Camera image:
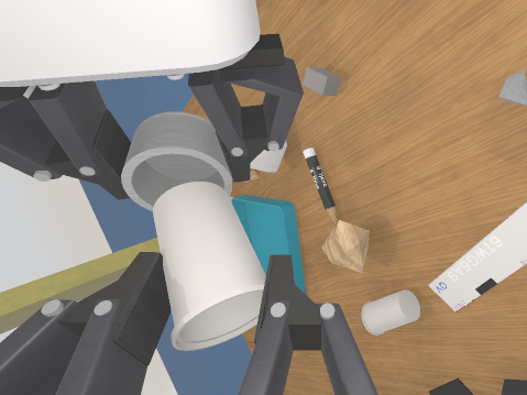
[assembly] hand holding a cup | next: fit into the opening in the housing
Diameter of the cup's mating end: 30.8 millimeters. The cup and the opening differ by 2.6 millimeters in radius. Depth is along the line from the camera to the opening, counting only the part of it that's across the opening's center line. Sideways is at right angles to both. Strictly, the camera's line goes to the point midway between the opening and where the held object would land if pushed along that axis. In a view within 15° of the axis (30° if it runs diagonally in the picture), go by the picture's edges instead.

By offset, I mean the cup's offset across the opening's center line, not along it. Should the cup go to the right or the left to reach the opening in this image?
The left
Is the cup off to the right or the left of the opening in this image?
The right
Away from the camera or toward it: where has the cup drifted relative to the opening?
Away from it
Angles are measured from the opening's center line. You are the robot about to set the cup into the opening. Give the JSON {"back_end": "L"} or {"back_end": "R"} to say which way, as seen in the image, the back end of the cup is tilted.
{"back_end": "R"}
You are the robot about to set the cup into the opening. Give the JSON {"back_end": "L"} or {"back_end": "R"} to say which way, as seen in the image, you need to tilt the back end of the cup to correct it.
{"back_end": "L"}
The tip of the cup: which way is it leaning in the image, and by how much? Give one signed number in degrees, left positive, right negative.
16°
